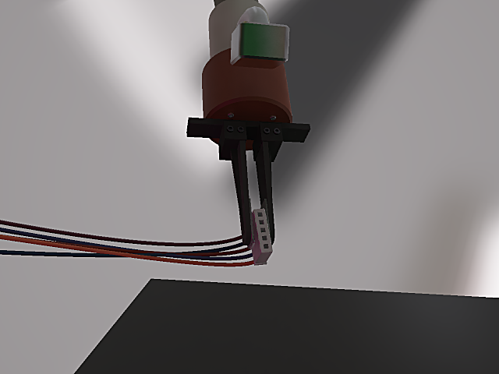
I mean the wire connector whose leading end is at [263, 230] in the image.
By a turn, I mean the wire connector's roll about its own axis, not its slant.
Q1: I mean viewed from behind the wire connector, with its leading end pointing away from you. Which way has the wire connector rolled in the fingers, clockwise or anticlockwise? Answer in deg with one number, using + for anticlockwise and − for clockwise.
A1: -5

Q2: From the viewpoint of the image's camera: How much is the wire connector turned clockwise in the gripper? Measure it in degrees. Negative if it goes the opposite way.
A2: -5

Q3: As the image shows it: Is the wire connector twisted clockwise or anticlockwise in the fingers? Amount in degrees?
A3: anticlockwise, 5°
